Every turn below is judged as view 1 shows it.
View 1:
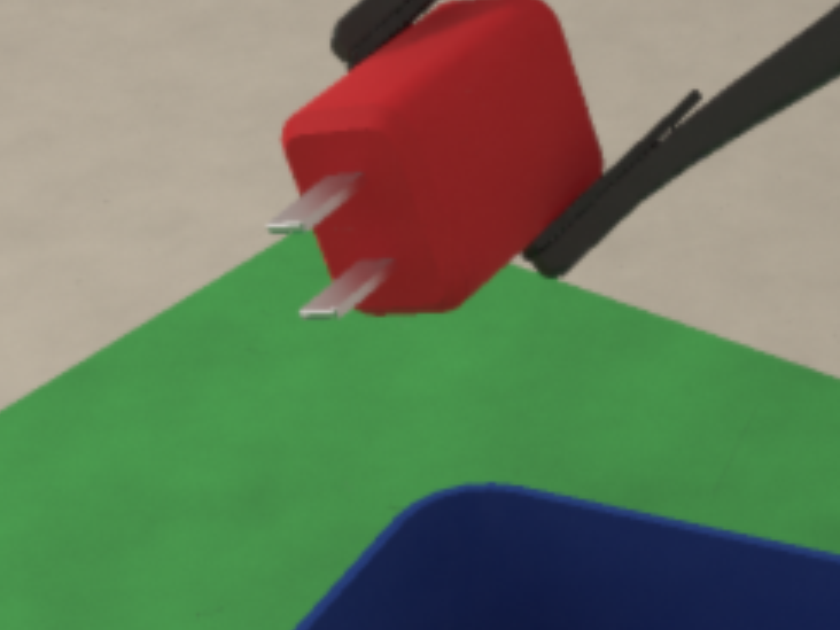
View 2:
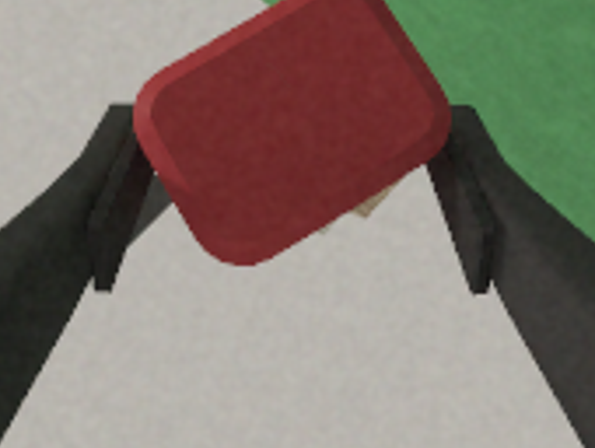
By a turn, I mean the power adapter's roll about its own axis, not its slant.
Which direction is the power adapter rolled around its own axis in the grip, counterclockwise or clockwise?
clockwise
